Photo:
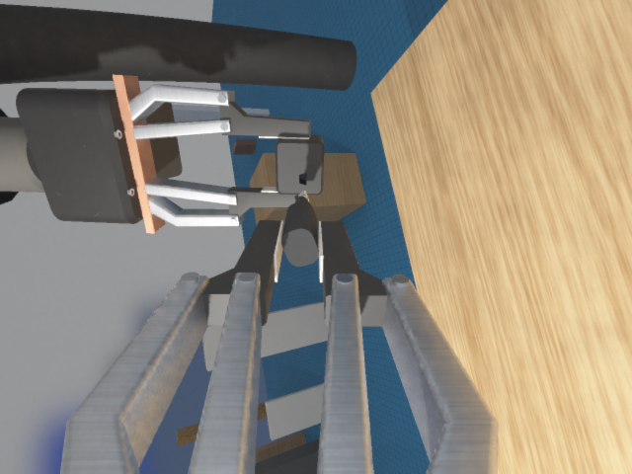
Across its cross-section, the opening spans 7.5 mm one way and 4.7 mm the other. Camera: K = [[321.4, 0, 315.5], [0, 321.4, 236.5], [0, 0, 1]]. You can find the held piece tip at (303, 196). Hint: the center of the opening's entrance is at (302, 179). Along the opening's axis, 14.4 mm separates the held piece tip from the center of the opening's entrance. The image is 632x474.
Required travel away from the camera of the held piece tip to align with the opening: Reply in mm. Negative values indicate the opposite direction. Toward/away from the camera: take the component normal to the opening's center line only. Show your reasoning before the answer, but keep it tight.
Leading end at (303, 196), opening at (302, 179)
Gap along the axis ≈ 14.4 mm
Pushed straight in, it lands at (304, 189)
Its miss has a component of 10.4 px away from the camera
Scale that way ≈ 1.63 px/mm
Offset = 10.4 / 1.63 = 6.4 mm
=> -6.4
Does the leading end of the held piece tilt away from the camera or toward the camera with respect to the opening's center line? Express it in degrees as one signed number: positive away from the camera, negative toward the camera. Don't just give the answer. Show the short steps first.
Leading end at (303, 196)
50 mm back along its center line: (301, 233)
If it were straight, that would be at (301, 232)
The difference has a component of 0.6 px away from the camera
At about 2.16 px/mm, that's 0.6 / 2.16 = 0.3 mm
Its rear end leans asin(0.3 / 50) = 0° that way
=> 0
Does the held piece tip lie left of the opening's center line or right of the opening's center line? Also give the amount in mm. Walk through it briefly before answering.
Leading end at (303, 196), opening at (302, 179)
Gap along the axis ≈ 14.4 mm
Pushed straight in, it lands at (304, 189)
Its miss has a component of 2.1 px right
Scale that way ≈ 1.67 px/mm
Offset = 2.1 / 1.67 = 1.3 mm
=> right, 1.3 mm
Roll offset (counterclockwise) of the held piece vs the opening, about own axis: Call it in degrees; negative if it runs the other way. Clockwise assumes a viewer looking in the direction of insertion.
+20
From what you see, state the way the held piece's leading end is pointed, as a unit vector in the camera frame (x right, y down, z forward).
[-0.01, -0.42, 0.91]
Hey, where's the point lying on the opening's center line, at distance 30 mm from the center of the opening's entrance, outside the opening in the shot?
(301, 193)
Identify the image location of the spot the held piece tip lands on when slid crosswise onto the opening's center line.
(302, 185)
